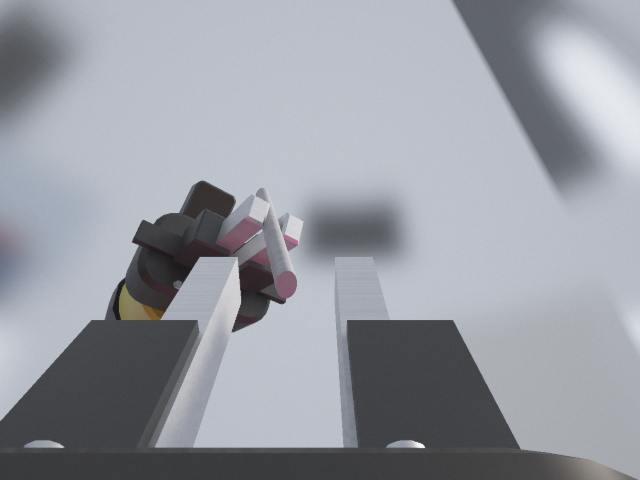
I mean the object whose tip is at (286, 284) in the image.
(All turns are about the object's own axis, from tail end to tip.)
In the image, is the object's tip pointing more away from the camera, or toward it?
toward
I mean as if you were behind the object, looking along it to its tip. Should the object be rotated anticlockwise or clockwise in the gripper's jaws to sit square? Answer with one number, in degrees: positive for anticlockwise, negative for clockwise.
31
